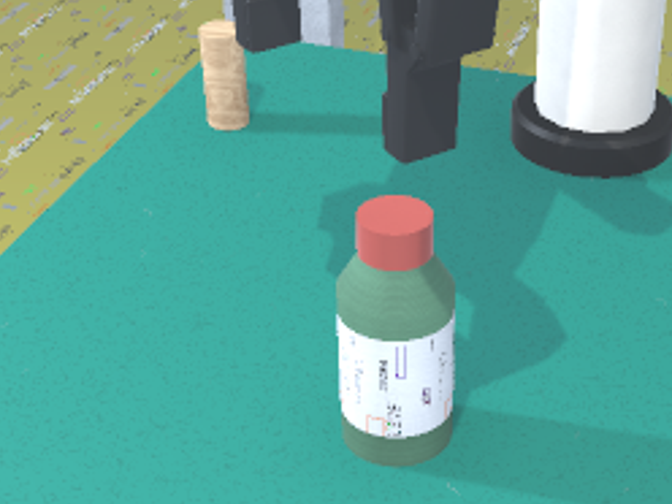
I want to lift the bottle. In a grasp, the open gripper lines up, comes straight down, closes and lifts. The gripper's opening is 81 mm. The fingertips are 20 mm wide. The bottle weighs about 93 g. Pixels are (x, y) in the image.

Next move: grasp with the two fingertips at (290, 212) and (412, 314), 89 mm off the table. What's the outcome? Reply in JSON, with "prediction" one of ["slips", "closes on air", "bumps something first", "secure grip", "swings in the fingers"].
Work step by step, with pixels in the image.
Way in: clear.
The fingers overlap it by 12 mm from their tips.
They meet a corner or a slope.
That's too steep for friction to hold.
Answer: {"prediction": "slips"}
